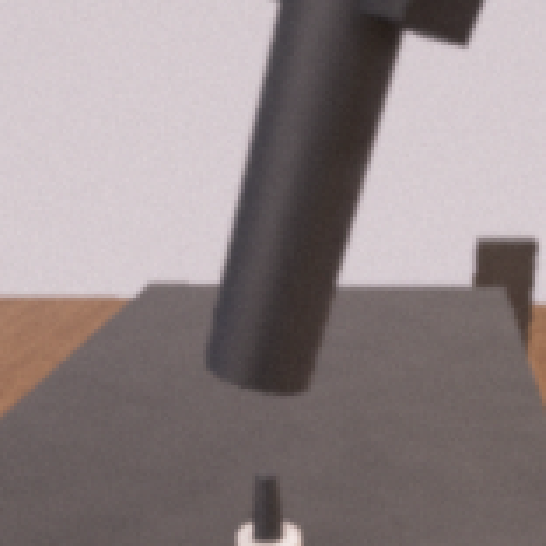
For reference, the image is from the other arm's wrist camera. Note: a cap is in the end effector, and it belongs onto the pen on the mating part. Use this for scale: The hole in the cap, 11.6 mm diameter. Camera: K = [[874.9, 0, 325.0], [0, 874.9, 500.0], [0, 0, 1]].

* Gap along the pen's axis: 15.7 mm
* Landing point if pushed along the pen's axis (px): [261, 475]
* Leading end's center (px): [257, 374]
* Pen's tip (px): [266, 472]
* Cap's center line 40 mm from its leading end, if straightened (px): [244, 51]
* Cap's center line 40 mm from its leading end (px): [331, 64]
